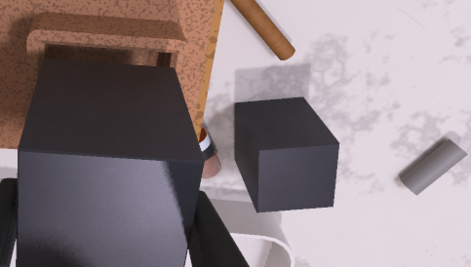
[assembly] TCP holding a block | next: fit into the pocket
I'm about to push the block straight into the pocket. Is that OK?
Yes. It's lined up and straight, so slide it straight in.
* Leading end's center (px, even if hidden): x=103, y=118
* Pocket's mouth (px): x=103, y=106
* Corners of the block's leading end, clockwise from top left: x=44, y=58, x=172, y=68, x=157, y=173, x=40, y=165
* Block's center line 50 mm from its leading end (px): x=104, y=227
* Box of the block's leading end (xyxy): [40, 58, 172, 173]
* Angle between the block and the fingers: 0°
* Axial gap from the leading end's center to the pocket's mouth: 8 mm
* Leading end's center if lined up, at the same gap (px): x=103, y=118
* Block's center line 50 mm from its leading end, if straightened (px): x=104, y=228
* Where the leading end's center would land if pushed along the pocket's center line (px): x=103, y=106
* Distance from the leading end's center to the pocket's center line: 0 mm
